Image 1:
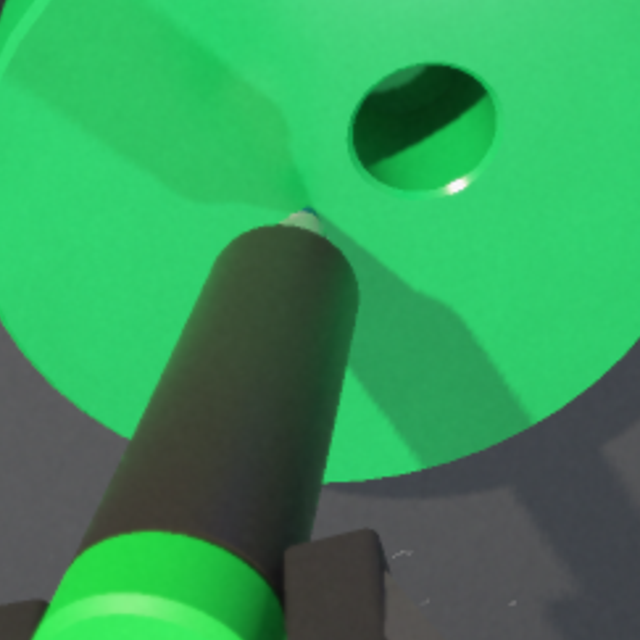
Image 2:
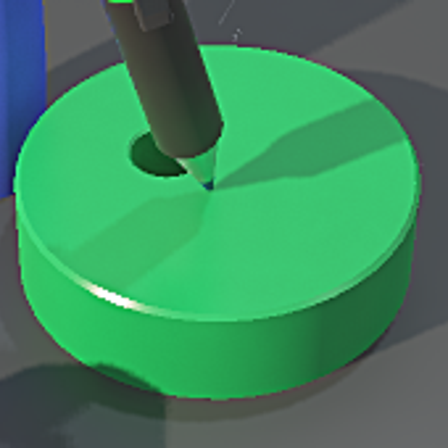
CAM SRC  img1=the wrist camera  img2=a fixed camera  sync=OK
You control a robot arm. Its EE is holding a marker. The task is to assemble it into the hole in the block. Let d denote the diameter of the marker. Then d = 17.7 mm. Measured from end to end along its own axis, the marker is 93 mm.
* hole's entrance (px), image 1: [426, 133]
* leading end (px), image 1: [309, 212]
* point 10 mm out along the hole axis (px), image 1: [440, 174]
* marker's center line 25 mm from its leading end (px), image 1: [283, 292]
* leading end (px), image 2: [209, 188]
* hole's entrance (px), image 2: [167, 150]
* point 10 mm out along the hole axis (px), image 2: [167, 120]
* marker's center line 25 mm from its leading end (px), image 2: [189, 130]
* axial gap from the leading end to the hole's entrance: 0 mm
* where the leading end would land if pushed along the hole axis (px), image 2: [209, 190]
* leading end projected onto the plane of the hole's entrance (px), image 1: [309, 210]
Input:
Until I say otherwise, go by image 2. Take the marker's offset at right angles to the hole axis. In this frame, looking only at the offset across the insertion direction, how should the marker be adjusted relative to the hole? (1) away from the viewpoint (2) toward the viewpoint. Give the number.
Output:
1
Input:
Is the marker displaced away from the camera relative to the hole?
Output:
No
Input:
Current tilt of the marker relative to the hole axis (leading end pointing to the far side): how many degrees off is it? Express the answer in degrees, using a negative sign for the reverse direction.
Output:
12.7
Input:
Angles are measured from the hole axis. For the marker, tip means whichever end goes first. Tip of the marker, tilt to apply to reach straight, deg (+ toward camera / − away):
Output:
12.7°
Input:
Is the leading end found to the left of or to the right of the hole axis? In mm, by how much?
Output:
11 mm right
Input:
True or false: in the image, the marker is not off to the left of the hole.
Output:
True
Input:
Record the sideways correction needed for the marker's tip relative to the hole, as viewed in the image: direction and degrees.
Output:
Left, 12.7°
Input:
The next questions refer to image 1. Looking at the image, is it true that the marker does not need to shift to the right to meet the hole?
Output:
No
